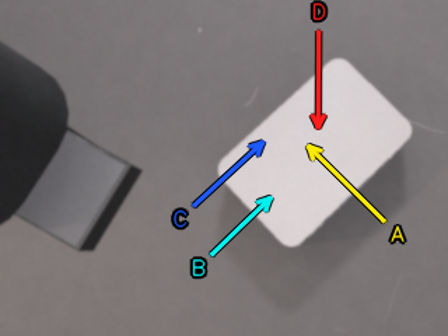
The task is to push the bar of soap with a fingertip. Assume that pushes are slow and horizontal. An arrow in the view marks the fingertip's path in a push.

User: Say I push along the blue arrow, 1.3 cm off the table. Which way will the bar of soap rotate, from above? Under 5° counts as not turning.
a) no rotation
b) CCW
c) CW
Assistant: c
